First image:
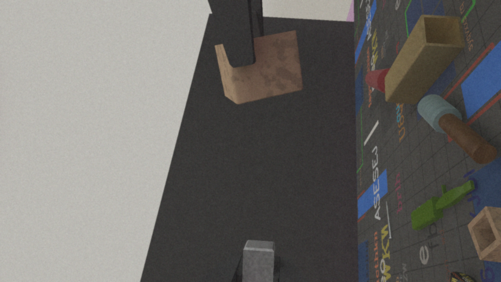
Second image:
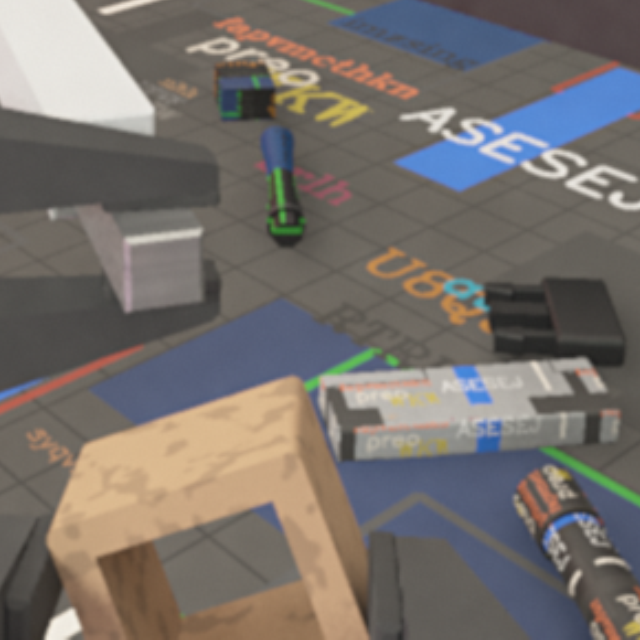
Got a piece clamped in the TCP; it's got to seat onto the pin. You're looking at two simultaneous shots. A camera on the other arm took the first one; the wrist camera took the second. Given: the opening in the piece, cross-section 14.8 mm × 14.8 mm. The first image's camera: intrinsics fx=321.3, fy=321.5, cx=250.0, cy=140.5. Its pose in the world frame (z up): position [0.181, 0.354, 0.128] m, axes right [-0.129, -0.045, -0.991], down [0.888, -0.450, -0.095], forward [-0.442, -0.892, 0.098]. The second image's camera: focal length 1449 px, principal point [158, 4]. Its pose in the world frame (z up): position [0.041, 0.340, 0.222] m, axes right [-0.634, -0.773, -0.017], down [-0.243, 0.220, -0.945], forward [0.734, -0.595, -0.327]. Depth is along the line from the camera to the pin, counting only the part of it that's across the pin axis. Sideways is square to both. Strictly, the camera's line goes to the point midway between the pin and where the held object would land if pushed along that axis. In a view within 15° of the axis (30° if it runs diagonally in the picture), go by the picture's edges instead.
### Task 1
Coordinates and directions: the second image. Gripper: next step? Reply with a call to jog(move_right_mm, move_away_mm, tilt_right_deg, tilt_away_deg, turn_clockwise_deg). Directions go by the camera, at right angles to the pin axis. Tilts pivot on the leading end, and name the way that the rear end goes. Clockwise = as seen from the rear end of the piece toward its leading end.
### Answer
jog(6.0, 3.6, 14, 18, 19)
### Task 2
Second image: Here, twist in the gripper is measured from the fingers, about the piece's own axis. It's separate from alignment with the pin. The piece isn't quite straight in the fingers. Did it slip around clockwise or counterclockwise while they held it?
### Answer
It slipped around counterclockwise, 21 degrees.
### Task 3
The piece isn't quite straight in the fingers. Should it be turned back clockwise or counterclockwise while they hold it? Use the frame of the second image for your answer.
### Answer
It should be turned back clockwise, 21 degrees.
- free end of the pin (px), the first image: [259, 244]
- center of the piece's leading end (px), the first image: [261, 93]
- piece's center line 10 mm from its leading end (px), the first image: [256, 61]
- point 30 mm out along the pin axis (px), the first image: [263, 156]
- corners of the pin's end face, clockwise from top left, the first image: [248, 239], [273, 241], [272, 249], [245, 247]
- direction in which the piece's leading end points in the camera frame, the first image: [0.18, 0.94, 0.30]
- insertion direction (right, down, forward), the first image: [-0.04, 1.00, -0.03]
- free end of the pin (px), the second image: [165, 272]
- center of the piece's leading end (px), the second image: [230, 517]
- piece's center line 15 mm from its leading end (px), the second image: [218, 602]
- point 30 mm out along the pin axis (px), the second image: [237, 397]
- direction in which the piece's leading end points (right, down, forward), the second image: [0.11, -0.10, 0.99]
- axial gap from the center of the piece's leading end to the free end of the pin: 51 mm
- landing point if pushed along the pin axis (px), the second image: [109, 273]
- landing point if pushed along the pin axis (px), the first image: [255, 250]
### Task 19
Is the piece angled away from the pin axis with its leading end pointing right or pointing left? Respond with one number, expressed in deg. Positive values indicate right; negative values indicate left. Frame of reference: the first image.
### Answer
12
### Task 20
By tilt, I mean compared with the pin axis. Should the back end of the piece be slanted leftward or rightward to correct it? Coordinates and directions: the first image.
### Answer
It should be slanted rightward.
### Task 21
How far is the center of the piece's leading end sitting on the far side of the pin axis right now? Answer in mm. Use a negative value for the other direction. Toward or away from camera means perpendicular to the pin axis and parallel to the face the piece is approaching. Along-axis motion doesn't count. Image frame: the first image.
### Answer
-7
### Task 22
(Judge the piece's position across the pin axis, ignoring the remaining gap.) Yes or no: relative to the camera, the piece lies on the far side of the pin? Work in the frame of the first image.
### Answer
No
